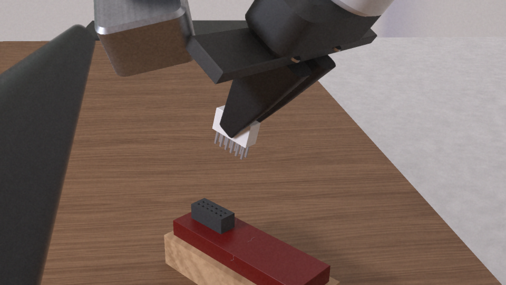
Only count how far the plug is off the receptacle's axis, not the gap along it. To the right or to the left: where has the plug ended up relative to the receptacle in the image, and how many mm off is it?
To the right, 9.6 mm
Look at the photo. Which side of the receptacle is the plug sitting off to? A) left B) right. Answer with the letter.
B
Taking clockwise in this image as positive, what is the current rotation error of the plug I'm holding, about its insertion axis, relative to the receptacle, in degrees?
-5.7°
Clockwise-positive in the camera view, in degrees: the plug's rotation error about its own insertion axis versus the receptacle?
-5.7°
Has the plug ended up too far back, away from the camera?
No
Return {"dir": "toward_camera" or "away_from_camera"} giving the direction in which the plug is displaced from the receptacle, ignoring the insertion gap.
{"dir": "toward_camera"}
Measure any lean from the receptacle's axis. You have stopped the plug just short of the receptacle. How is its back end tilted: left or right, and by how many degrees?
Right, 11.1°
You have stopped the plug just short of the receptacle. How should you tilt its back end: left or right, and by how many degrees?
Left, 11.1°
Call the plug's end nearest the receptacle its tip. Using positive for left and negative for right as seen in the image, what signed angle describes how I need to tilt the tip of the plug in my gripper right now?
-11.1°
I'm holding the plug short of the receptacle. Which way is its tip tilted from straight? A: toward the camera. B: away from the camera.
B
